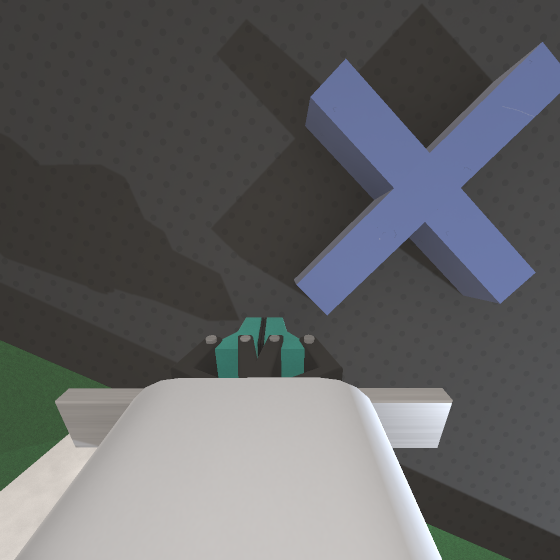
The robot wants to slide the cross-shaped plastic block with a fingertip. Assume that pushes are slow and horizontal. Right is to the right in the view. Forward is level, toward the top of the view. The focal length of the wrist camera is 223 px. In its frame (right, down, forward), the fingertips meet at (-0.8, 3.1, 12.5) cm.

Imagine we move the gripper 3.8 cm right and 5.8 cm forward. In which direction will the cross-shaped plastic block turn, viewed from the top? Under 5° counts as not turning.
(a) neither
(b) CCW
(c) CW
c
